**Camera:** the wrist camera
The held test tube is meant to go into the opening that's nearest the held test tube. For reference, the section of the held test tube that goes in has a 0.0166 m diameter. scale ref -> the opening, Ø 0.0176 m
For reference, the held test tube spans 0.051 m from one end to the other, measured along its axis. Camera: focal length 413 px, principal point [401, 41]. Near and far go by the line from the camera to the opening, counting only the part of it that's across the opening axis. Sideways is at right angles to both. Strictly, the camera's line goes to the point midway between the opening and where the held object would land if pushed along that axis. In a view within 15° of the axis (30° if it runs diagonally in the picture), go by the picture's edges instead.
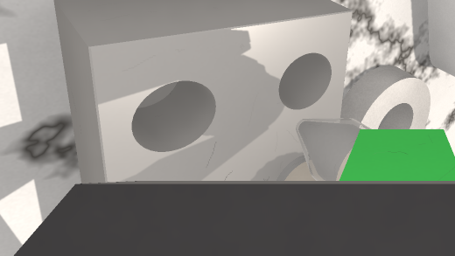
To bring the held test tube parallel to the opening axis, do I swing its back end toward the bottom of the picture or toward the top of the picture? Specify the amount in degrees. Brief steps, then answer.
Leading end at [302, 126]
10 mm back along its center line: [325, 142]
If it were straight, that would be at [325, 145]
The difference has a component of 2.6 px toward the top of the picture
At about 4.23 px/mm, that's 2.6 / 4.23 = 0.6 mm
Its back end leans asin(0.6 / 10) = 3° that way, so its leading end points toward the bottom of the picture
Final answer: down, 3°

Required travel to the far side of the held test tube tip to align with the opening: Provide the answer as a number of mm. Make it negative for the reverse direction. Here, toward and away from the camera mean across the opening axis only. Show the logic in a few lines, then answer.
Leading end at [302, 126], opening at [306, 81]
Gap along the axis ≈ 10.2 mm
Pushed straight in, it lands at [281, 108]
Its miss has a component of 2.0 px to the near side
Scale that way ≈ 2.57 px/mm
Offset = 2.0 / 2.57 = 0.8 mm
Final answer: +0.8

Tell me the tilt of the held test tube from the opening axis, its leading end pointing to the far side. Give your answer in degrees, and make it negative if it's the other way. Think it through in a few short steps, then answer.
If it were straight, the held test tube would be seen about 48° from end-on
It's seen about 43° from end-on
Its back end leans 48 - 43 = 5° to the near side, so its leading end points to the far side
Final answer: +5
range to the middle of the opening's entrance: 12.1 cm
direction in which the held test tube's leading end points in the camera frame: [-0.72, -0.26, 0.64]
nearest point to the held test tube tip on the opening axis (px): [328, 96]
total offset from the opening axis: 10.0 mm
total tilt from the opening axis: 5°
